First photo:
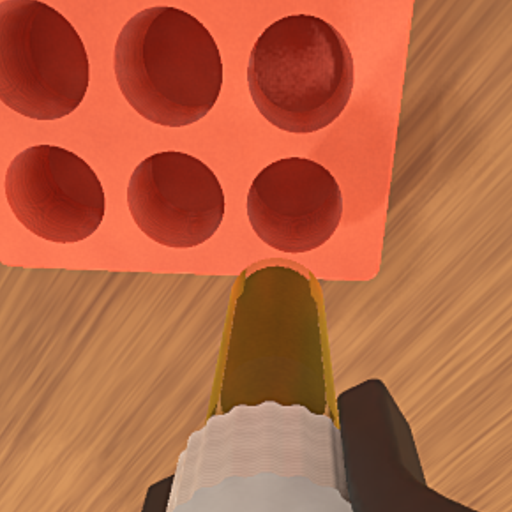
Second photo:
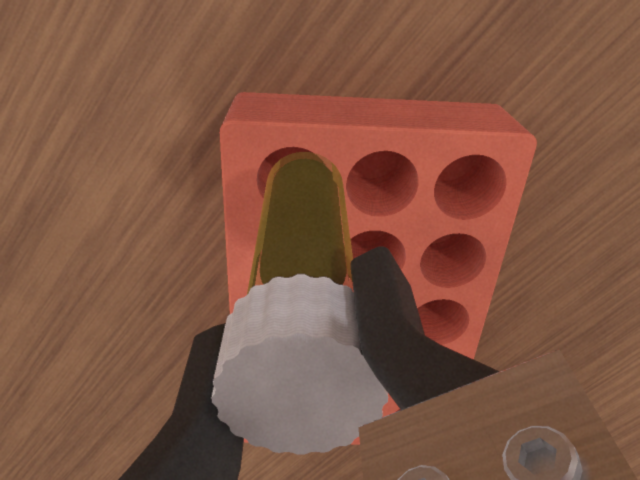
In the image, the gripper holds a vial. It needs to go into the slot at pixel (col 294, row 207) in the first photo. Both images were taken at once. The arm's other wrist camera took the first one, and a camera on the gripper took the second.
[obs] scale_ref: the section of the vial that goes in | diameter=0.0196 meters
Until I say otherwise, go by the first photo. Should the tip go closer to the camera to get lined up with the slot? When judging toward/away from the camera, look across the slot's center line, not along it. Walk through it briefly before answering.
The first photo: tip at [276, 300], slot at [294, 207]
The second photo: tip at [304, 186], slot at [293, 181]
Let g be the gap along the axis, d the offset away from the first photo's camera, and s the offset to the right in the first photo
s ≈ -3.9 mm
In the first photo it looks 18.7 mm out along the axis: 0.28 g + 0.96 d + 0.04 s = 18.7
In the second photo it looks 1.0 mm out along the axis: 0.42 g - 0.9 d + 0.06 s = 1.0
Solving: g = 27.7 mm, d = 11.6 mm
So: Yes
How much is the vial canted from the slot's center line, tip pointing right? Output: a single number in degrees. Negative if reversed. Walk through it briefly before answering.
Tip at [276, 300]
50 mm back along its center line: [271, 451]
If it were straight, that would be at [271, 451]
The difference has a component of 0.4 px right
At about 7.17 px/mm, that's 0.4 / 7.17 = 0.1 mm
Its rear end leans asin(0.1 / 50) = 0° that way
So: 0
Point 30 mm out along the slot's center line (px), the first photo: [296, 251]
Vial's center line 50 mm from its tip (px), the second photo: [302, 313]
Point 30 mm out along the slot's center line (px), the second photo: [290, 229]
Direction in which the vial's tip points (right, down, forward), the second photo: [-0.02, -0.53, 0.85]
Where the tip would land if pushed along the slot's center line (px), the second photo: [305, 146]
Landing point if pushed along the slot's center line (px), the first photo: [278, 252]
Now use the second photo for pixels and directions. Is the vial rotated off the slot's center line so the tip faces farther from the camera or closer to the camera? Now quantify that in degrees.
0 deg
